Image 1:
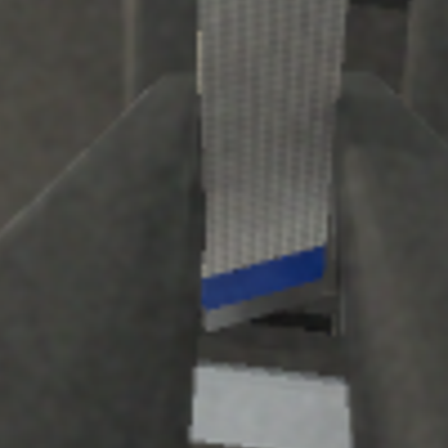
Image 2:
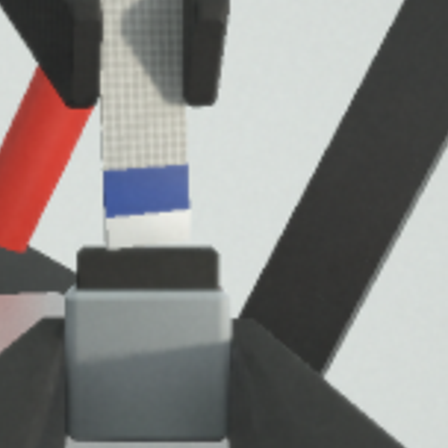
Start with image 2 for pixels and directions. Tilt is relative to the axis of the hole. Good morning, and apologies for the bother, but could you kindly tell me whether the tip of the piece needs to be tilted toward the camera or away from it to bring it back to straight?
Toward
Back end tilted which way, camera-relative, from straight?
Toward the camera.
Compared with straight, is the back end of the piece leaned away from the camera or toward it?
Toward the camera
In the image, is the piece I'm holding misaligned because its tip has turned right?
Yes
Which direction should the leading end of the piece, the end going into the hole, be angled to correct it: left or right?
left
